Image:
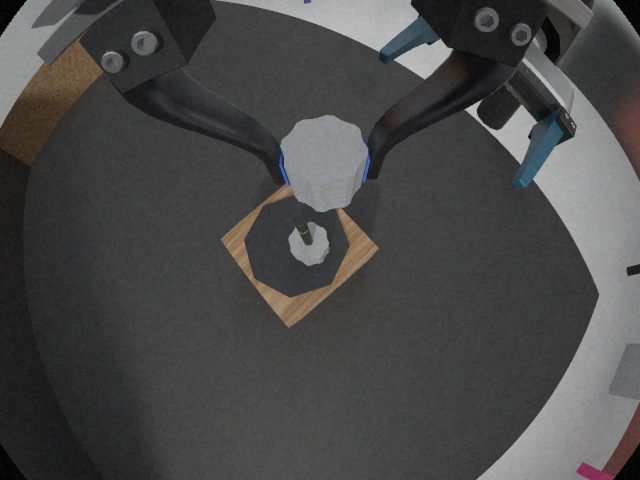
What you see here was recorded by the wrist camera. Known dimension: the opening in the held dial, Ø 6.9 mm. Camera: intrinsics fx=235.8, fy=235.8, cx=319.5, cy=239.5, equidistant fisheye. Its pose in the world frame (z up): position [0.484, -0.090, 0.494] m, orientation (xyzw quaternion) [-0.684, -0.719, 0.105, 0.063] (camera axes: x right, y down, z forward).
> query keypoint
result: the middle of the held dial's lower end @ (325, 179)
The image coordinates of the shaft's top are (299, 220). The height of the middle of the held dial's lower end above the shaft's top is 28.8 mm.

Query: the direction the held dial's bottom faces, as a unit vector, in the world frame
[0.00, 0.00, -1.00]

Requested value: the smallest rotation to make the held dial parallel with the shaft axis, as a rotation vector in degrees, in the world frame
[0, 0, 0]

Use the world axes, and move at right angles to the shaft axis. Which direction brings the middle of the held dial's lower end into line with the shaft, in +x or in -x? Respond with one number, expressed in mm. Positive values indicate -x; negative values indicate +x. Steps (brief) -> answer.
Move right ≈ -16.2 mm, along [-0.27, 0.96, 0.00]
Move away from the camera ≈ -4.9 mm, along [-0.96, -0.27, 0.00]
x: -16.2 × -0.27 + -4.9 × -0.96 = 9.1 mm
Final answer: -9.1

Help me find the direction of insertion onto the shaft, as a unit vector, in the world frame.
[0.00, 0.00, -1.00]

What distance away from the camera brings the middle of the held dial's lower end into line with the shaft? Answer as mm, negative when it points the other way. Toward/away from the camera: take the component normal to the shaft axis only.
-4.9
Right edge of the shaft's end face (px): (304, 219)
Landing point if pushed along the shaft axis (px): (327, 205)
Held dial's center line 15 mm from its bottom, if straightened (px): (324, 160)
